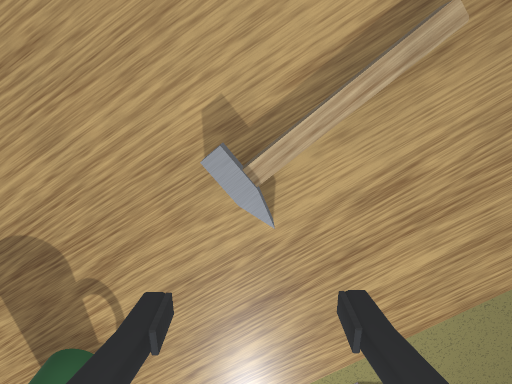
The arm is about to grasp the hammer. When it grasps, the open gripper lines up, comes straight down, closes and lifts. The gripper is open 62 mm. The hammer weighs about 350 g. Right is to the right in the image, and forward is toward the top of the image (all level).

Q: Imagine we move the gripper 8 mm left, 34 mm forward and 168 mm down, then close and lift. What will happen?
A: A finger hits the hammer on the way in.
